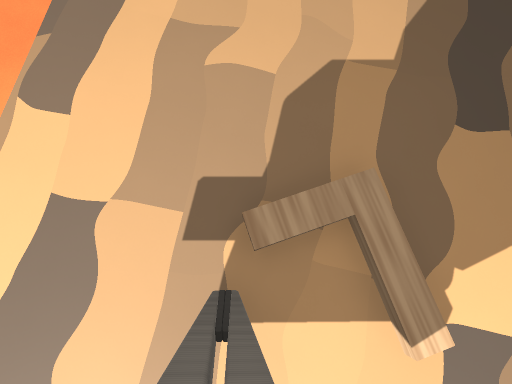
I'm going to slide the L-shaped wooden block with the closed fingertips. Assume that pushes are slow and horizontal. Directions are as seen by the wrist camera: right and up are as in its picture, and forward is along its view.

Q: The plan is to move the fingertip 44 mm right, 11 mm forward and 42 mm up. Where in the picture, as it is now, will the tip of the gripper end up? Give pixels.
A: (324, 194)

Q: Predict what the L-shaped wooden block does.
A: It slides, and turns clockwise by about 30° (seen from above).

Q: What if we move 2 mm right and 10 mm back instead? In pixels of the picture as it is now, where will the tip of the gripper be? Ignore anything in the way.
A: (227, 303)
